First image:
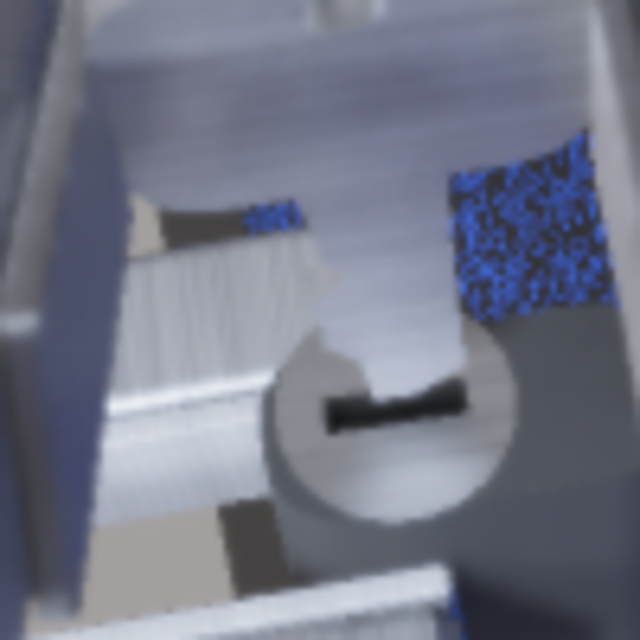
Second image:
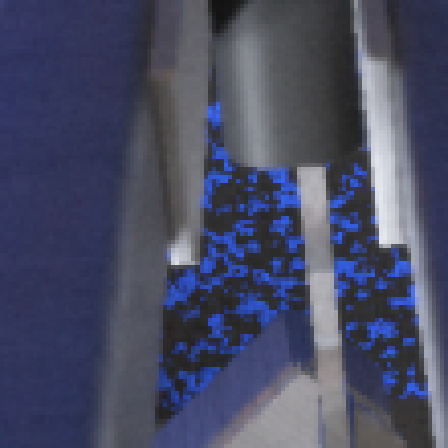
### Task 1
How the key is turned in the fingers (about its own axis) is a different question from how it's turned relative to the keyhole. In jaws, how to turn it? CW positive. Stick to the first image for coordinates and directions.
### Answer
+4°
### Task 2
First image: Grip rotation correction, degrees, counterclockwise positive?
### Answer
-4°
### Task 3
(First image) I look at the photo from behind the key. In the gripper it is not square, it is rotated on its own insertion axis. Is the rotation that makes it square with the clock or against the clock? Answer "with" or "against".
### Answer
with
